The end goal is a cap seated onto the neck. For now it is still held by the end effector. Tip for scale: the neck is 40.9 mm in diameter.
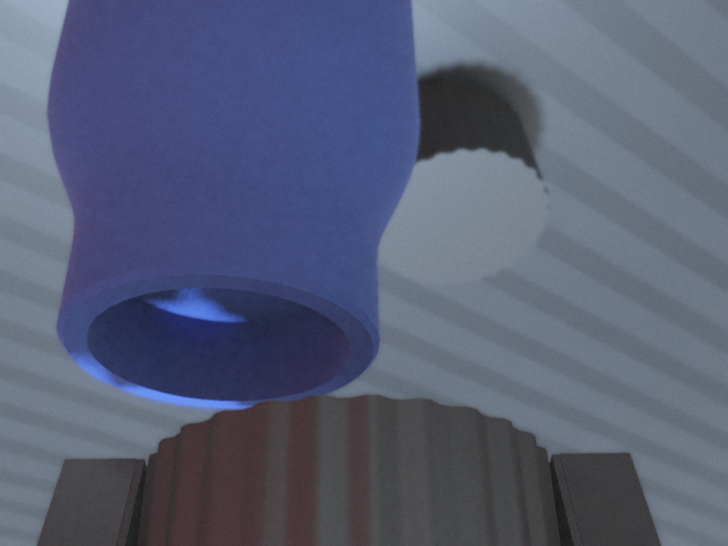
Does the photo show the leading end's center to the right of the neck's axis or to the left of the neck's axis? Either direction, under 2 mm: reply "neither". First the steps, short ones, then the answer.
Leading end at (349, 477), neck at (221, 352)
Gap along the axis ≈ 16.2 mm
Pushed straight on, it lands at (348, 355)
Its miss has a component of 127.0 px to the right
Scale that way ≈ 7.74 px/mm
Offset = 127.0 / 7.74 = 16.4 mm
Answer: Right
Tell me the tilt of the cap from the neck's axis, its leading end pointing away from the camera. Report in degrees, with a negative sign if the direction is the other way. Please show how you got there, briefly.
If it were straight, the cap would be seen about 73° from end-on
It's seen about 71° from end-on
Its tail end leans 73 - 71 = 2° nearer to the camera, so its leading end points further from the camera
Answer: 2
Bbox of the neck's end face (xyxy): [63, 275, 372, 408]
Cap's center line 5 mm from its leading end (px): (349, 518)
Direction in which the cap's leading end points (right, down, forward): [-0.02, -0.84, 0.54]
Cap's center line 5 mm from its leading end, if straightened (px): (349, 518)
